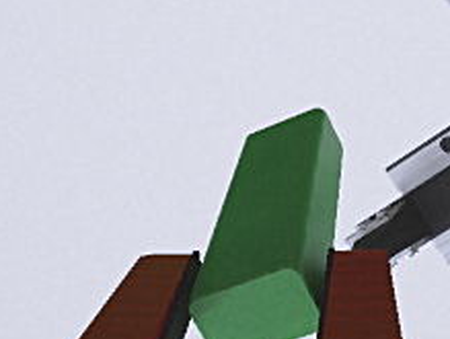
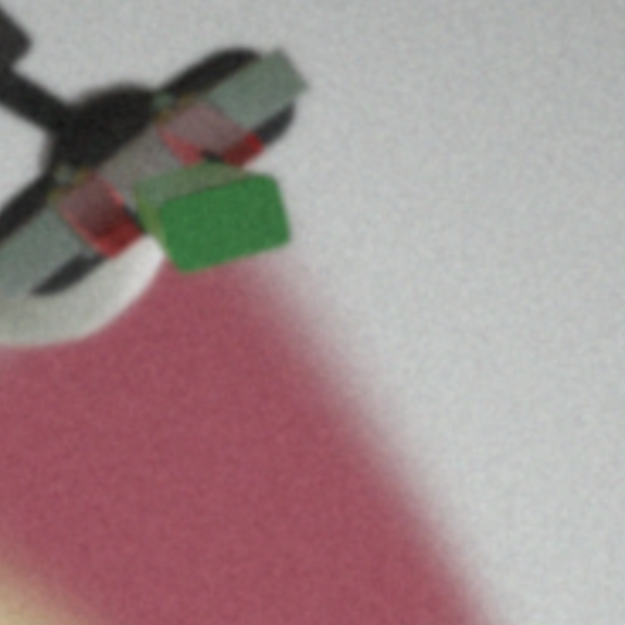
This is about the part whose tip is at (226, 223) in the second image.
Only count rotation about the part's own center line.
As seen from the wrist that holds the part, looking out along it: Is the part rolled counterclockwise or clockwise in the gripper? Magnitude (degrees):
20° counterclockwise
